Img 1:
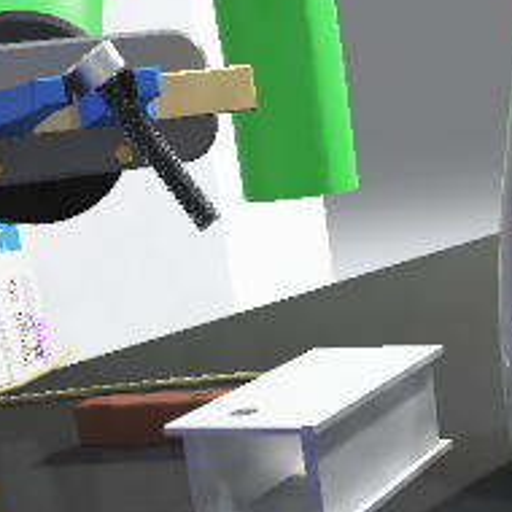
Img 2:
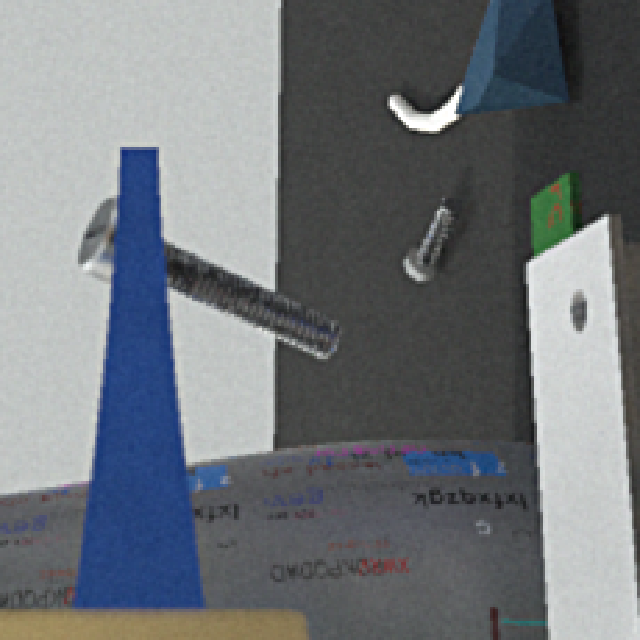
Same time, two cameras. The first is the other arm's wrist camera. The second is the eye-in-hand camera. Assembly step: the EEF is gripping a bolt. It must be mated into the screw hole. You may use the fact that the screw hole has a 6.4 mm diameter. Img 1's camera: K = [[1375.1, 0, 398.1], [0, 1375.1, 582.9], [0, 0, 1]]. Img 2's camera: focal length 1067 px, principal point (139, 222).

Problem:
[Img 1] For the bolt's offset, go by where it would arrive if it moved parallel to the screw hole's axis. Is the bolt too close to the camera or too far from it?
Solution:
Too far
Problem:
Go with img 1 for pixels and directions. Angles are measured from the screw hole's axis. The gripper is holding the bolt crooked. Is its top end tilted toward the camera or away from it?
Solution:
toward
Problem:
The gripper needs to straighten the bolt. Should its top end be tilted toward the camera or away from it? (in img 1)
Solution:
away
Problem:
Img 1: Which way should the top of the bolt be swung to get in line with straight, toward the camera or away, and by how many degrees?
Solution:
Away from the camera, 5°
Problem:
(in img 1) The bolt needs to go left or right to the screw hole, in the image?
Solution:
Right
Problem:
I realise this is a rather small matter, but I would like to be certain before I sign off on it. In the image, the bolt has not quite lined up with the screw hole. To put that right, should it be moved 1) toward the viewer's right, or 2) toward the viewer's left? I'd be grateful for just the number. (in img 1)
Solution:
1
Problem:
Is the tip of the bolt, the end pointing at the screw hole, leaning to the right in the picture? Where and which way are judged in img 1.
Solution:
Yes
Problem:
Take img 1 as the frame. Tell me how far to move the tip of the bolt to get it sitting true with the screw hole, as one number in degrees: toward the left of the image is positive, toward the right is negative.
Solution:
30°
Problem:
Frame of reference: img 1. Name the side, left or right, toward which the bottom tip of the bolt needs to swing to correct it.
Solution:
left
